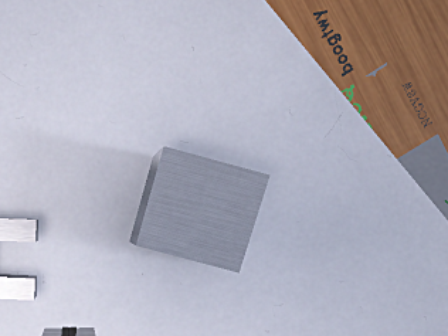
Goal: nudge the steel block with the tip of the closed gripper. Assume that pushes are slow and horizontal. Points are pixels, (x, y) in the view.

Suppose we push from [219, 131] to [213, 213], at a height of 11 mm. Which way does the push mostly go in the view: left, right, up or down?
down

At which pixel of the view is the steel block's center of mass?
[193, 211]

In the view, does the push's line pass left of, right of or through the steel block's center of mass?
Right of it

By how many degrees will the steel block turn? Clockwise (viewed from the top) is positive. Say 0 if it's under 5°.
22
